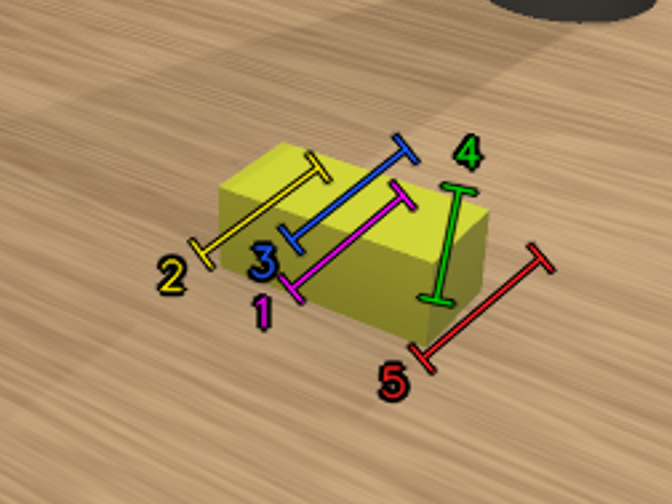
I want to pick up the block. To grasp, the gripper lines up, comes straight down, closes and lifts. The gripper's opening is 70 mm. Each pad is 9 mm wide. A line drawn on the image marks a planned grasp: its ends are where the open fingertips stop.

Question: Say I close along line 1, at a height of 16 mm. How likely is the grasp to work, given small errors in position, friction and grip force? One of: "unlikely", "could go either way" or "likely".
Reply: likely
